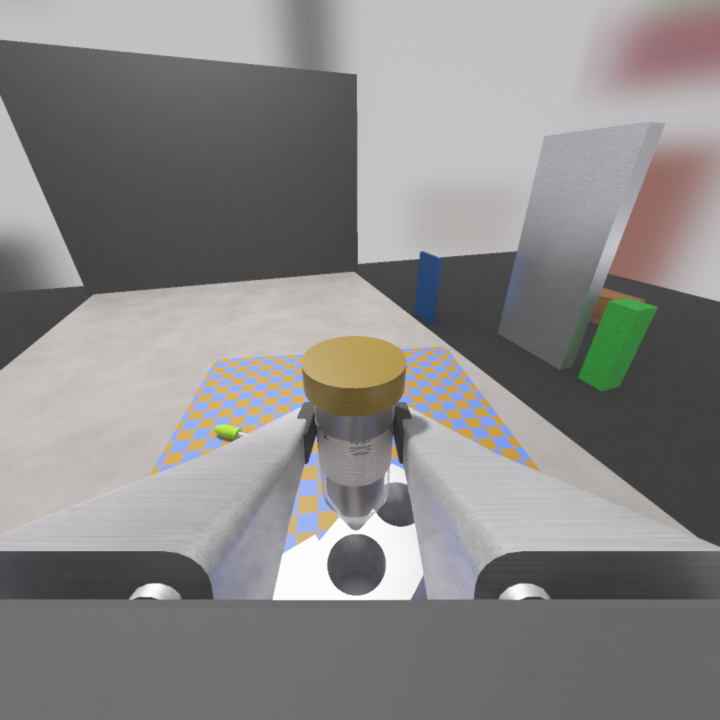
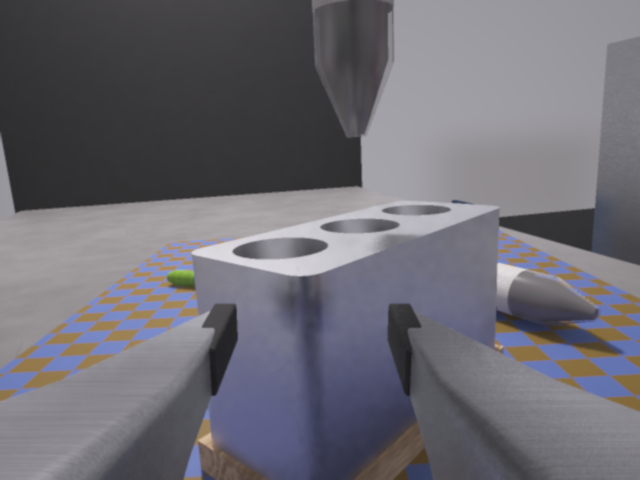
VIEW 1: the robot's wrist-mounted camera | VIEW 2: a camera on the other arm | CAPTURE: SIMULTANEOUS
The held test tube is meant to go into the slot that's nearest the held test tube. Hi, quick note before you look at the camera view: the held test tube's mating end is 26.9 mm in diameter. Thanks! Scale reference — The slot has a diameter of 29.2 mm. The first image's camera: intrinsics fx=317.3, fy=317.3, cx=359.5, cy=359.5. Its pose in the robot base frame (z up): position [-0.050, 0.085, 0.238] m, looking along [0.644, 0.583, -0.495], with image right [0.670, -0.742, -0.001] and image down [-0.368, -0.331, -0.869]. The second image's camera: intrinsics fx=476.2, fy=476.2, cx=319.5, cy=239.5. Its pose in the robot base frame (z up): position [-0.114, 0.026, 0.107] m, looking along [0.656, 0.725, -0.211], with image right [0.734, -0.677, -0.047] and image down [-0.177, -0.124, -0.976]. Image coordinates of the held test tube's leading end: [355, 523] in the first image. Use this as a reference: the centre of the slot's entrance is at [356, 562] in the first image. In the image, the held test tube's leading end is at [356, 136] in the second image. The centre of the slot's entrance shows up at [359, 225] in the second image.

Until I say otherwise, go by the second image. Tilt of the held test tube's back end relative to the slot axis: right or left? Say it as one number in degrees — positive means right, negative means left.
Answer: 0
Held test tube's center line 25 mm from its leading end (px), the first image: [355, 485]
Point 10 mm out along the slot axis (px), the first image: [356, 550]
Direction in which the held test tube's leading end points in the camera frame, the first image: [0.00, 0.87, 0.49]
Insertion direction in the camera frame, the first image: [0.00, 0.87, 0.50]
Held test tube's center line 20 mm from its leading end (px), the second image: [354, 77]
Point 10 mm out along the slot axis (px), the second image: [358, 198]
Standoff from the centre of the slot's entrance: 31.7 mm
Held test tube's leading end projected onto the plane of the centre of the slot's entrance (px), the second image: [359, 225]
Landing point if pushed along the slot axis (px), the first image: [356, 563]
